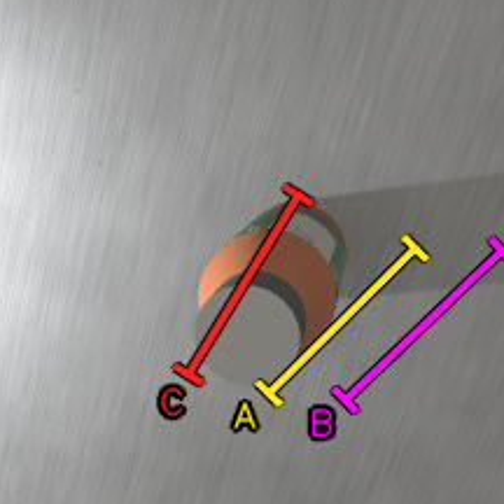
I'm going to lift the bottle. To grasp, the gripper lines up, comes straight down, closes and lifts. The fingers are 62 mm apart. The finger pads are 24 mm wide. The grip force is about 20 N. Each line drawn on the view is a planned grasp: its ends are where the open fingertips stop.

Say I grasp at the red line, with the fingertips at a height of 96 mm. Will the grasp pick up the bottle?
Yes.
